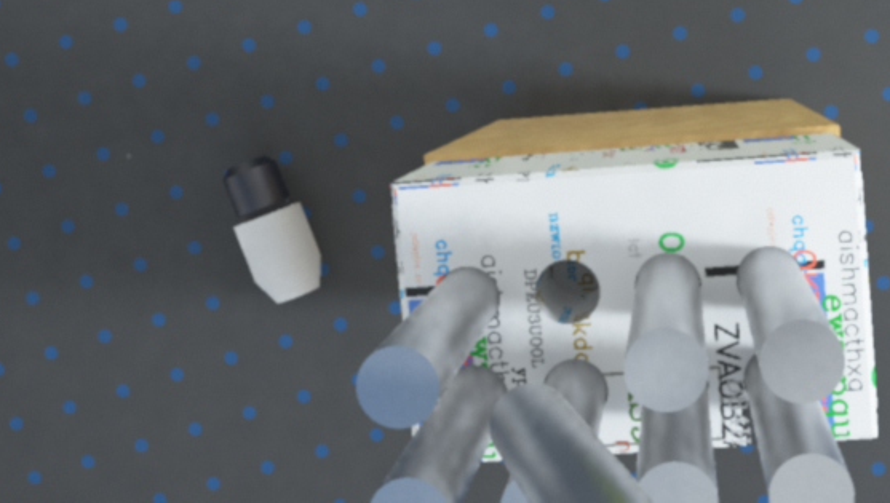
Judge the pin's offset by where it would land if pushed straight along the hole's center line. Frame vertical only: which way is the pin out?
Toward the bottom
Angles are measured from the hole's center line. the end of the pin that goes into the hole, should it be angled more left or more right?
right
